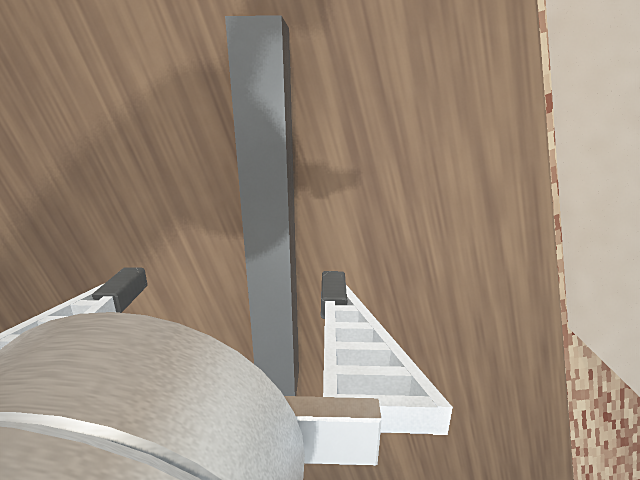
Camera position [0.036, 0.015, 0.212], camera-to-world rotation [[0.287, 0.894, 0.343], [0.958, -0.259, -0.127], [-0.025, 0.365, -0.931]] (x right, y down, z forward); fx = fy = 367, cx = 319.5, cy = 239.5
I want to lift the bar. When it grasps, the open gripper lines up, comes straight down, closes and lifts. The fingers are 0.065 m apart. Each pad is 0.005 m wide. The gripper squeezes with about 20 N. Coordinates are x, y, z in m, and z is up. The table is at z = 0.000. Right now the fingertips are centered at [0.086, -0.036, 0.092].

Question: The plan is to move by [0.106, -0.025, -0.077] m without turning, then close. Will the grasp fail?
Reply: No

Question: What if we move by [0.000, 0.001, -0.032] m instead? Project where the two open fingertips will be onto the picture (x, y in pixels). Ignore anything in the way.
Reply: [181, 244] and [325, 246]

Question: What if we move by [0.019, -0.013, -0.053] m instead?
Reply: [188, 268] and [311, 270]

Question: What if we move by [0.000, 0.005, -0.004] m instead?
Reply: [164, 268] and [336, 272]

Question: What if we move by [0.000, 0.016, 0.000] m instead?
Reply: [186, 266] and [364, 269]

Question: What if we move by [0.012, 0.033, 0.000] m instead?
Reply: [241, 283] and [417, 287]

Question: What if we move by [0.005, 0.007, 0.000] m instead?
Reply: [168, 284] and [342, 287]

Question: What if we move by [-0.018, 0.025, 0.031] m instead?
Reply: [147, 251] and [392, 255]

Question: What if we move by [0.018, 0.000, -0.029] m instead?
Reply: [193, 281] and [334, 283]
